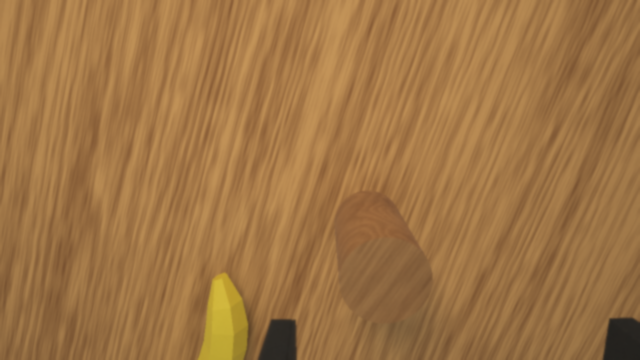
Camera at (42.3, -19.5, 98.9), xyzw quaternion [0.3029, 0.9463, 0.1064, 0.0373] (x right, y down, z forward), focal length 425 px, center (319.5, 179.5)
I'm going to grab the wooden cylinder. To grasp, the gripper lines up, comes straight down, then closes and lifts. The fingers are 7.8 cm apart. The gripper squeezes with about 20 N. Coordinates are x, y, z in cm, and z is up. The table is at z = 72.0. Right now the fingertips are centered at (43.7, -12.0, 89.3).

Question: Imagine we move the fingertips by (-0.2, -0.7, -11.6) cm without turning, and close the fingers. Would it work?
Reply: No.
